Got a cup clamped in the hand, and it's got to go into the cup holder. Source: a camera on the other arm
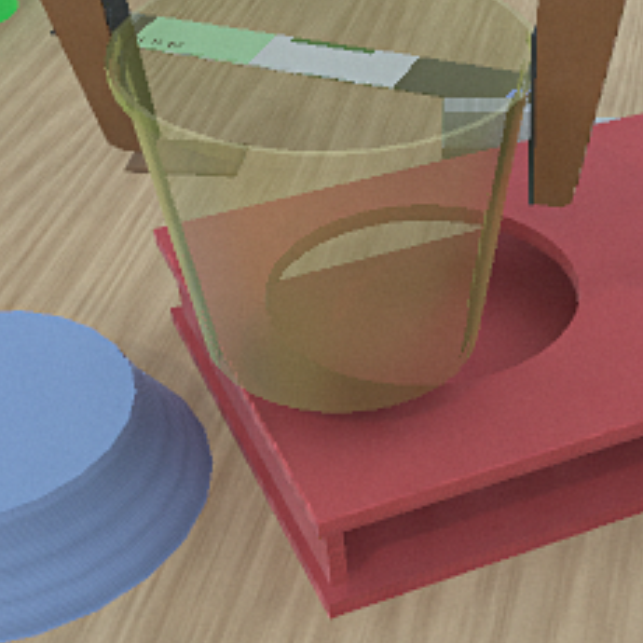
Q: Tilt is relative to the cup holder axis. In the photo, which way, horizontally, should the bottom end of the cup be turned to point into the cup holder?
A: Right
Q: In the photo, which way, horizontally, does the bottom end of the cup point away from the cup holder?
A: Left
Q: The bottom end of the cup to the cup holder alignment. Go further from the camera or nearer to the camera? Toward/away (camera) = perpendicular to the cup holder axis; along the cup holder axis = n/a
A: further
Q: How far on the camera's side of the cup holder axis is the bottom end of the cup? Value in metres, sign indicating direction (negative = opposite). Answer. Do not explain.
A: 0.0219
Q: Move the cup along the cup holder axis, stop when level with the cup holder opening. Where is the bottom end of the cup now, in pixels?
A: [345, 361]
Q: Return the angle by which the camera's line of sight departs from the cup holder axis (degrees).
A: 57°
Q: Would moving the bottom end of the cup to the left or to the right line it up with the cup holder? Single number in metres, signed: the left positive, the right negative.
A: -0.0148
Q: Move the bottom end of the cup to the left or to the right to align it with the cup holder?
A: right
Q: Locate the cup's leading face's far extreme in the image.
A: [340, 250]
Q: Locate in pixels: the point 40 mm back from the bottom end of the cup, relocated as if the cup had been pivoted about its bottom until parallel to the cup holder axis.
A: [321, 95]
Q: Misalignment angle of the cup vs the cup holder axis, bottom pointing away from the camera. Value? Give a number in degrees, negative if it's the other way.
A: 0
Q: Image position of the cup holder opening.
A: [422, 286]
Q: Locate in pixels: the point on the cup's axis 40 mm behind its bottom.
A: [329, 95]
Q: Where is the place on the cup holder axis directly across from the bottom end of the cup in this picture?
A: [421, 251]
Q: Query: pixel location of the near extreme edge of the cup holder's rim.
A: [431, 384]
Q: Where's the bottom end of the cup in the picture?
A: [342, 325]
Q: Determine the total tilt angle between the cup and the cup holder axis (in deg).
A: 2°
